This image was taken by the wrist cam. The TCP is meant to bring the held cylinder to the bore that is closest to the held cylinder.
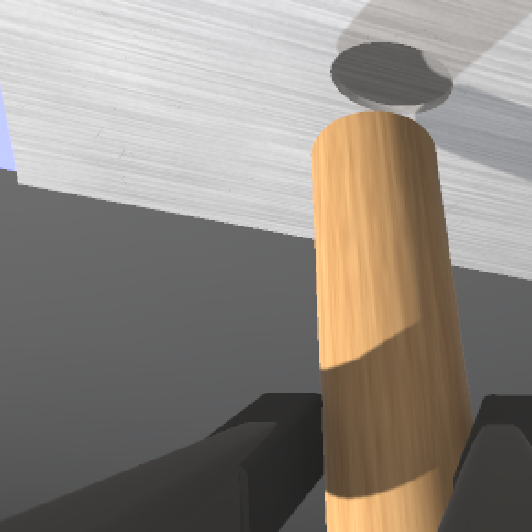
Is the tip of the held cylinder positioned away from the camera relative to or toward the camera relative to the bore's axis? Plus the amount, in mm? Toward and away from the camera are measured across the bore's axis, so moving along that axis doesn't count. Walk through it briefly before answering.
Tip at (374, 156), bore at (392, 80)
Gap along the axis ≈ 15.3 mm
Pushed straight in, it lands at (382, 76)
Its miss has a component of 2.7 px toward the camera
Scale that way ≈ 3.51 px/mm
Offset = 2.7 / 3.51 = 0.8 mm
Final answer: toward, 0.8 mm

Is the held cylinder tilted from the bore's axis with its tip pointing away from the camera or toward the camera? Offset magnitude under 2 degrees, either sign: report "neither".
away
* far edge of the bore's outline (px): (388, 113)
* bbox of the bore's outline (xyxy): [330, 42, 452, 114]
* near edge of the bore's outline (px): (396, 43)
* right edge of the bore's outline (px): (452, 88)
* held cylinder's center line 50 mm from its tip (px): (399, 432)
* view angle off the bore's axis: 55 degrees
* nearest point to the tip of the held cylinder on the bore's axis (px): (384, 160)
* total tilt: 16 degrees
